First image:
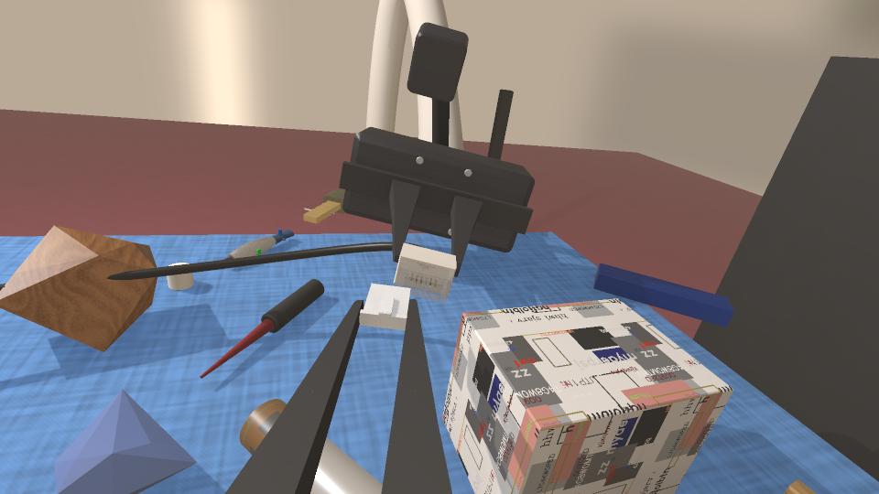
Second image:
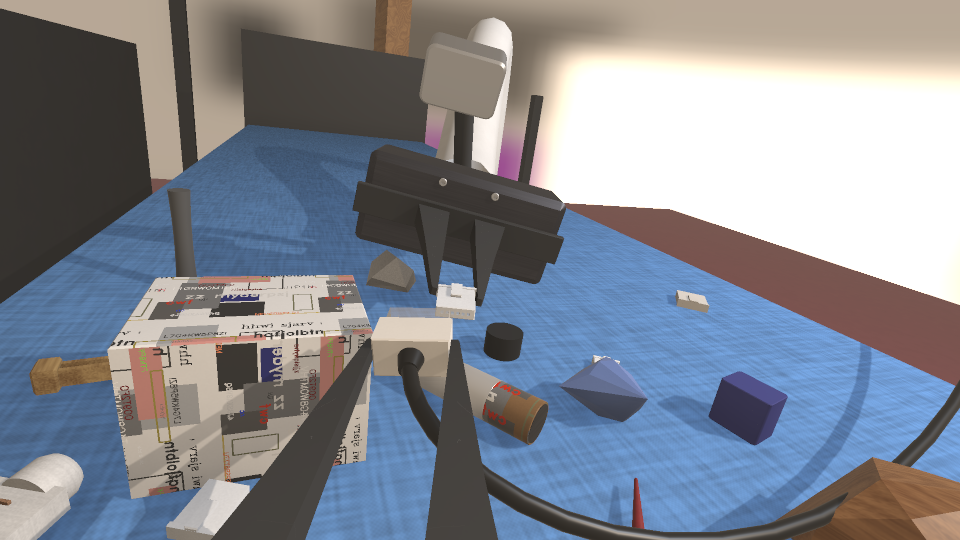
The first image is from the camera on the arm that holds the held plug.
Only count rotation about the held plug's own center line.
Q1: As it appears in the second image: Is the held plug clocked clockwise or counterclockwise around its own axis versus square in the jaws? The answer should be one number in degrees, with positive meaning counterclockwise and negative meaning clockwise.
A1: +9.1

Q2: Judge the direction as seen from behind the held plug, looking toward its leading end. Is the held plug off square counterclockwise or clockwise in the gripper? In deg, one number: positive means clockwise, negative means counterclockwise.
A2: +9.1

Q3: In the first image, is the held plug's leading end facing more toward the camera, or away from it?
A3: Away
